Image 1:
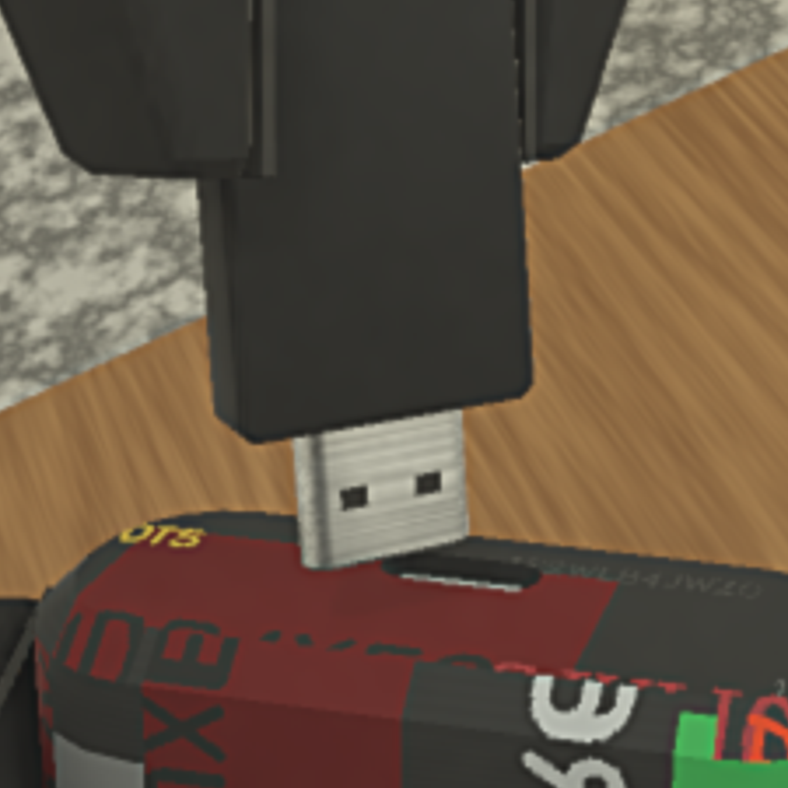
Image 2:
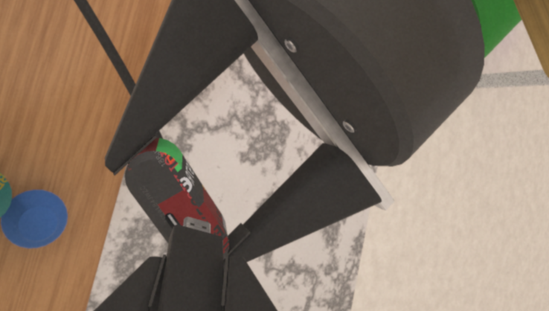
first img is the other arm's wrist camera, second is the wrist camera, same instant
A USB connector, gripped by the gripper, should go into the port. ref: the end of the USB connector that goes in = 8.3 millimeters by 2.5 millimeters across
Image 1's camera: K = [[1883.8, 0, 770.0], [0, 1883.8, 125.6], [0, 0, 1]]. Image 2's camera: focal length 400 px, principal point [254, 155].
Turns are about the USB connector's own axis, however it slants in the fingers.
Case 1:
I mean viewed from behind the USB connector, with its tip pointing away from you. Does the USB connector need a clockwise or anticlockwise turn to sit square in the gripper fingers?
anticlockwise

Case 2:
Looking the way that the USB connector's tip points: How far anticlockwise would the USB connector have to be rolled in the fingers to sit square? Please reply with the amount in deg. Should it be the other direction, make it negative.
23

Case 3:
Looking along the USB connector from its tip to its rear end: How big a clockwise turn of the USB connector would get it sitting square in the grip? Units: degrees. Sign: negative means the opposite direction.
23

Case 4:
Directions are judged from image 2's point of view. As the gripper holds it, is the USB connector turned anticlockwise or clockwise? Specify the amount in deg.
clockwise, 23°
